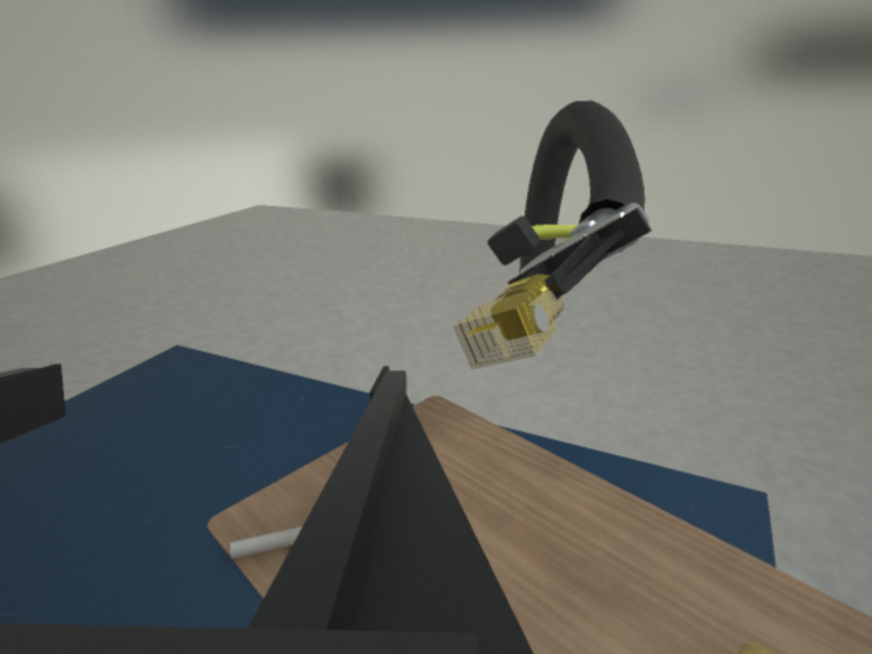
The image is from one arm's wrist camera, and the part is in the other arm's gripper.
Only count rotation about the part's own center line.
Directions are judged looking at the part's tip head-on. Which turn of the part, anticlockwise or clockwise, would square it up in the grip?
anticlockwise
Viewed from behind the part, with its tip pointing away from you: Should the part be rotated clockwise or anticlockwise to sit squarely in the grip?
clockwise
